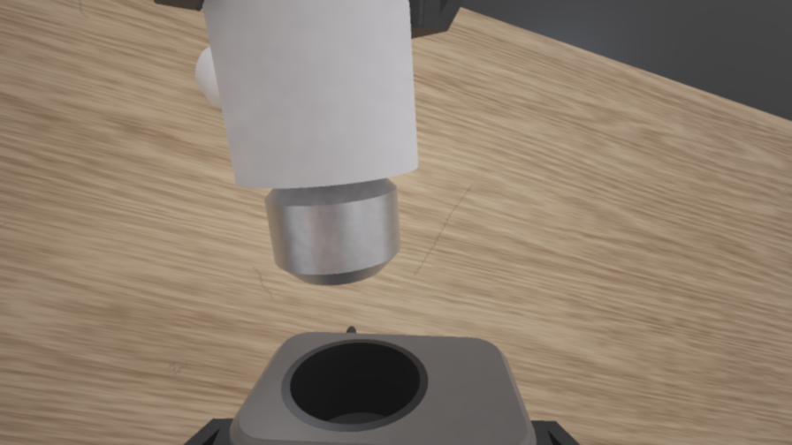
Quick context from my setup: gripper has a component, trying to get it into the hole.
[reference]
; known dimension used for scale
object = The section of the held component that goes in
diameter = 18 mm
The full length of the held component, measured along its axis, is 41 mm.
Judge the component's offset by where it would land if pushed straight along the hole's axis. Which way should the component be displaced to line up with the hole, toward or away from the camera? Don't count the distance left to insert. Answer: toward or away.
toward
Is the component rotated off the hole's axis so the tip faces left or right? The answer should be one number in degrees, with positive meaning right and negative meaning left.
5
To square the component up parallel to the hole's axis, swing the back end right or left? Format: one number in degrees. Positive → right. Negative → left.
5
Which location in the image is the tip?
[341, 267]
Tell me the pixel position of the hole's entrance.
[356, 377]
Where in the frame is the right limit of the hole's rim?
[419, 372]
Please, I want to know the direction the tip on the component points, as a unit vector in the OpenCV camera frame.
[0.07, 0.96, 0.28]
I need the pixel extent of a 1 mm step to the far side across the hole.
4.3
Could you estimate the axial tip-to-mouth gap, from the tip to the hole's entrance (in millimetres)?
15.2
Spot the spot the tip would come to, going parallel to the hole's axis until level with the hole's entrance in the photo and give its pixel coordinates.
[343, 359]
